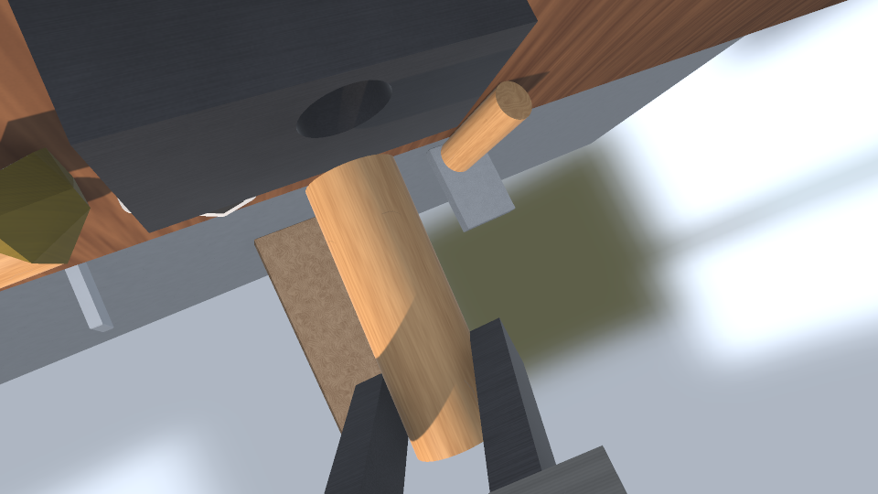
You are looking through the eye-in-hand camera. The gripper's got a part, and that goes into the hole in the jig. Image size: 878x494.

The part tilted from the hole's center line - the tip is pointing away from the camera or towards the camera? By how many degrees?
Towards, 0.5 degrees
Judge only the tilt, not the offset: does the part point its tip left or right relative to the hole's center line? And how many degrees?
Right, 2.4 degrees
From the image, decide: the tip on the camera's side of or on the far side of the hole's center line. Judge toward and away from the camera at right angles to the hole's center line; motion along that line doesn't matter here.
Far side
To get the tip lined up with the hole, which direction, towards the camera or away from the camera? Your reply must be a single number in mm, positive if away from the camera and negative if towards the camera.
-1.7
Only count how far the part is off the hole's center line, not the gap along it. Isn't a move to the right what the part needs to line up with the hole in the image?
Yes
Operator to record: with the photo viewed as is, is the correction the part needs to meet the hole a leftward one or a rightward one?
Rightward
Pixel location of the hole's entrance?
x=345, y=110
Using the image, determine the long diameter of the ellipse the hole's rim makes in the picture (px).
103 px
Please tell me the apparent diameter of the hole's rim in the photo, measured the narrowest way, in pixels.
42 px
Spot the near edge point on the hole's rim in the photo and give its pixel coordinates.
x=336, y=89
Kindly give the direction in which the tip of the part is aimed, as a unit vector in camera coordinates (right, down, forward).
[-0.40, -0.91, 0.07]
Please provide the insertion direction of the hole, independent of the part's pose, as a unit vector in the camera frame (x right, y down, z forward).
[-0.44, -0.90, 0.07]
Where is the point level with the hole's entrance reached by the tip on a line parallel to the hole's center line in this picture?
x=325, y=122
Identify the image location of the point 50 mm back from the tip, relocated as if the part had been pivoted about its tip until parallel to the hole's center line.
x=424, y=329
